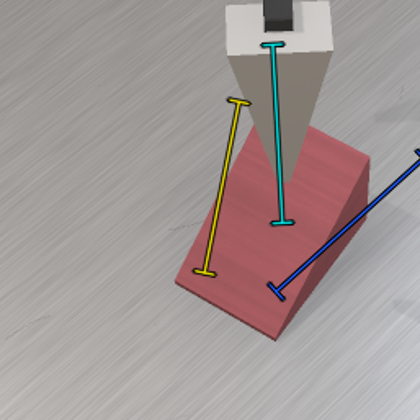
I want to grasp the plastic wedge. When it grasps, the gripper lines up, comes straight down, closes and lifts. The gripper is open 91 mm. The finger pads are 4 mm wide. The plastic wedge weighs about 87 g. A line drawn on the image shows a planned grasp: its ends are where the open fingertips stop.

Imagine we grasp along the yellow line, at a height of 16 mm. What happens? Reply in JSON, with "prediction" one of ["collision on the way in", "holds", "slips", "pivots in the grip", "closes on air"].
{"prediction": "slips"}
